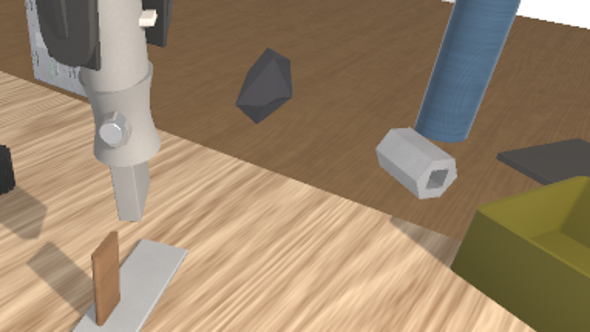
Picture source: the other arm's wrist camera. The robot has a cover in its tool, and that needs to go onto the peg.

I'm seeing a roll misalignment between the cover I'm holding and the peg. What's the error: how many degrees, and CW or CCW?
14° CCW
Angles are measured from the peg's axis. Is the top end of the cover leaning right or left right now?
Left
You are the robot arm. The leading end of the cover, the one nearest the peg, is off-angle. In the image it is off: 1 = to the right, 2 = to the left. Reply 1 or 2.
1
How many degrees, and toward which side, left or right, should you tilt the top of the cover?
7 degrees, right
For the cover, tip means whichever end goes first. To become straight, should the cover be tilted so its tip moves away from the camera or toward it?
It should be tilted so its tip moves toward the camera.
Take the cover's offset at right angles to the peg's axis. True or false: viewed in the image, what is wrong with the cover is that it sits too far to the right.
True
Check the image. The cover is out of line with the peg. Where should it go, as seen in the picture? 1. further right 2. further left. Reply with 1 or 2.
2
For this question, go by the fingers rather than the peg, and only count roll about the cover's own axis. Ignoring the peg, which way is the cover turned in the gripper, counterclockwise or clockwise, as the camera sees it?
It's turned counterclockwise in the gripper.
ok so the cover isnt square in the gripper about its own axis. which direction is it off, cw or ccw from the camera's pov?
ccw
